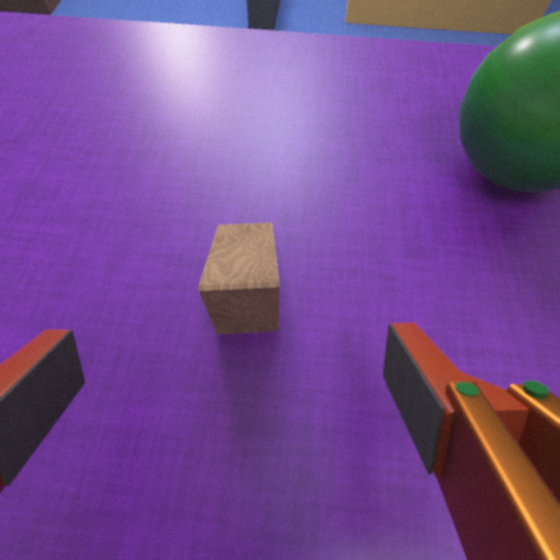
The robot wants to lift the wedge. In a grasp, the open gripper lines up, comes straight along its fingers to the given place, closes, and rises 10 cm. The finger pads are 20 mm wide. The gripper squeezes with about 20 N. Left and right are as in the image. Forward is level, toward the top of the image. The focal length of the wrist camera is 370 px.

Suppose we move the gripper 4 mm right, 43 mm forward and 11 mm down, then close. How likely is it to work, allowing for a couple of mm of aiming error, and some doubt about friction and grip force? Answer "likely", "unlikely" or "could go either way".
likely

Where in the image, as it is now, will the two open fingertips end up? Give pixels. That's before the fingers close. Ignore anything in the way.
(131, 256) and (374, 252)

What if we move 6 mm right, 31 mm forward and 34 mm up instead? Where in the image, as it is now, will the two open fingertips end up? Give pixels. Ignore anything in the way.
(71, 209) and (422, 204)

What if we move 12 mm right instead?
(119, 356) and (423, 350)

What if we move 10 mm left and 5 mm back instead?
(41, 372) and (353, 366)

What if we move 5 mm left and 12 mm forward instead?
(72, 321) and (364, 316)
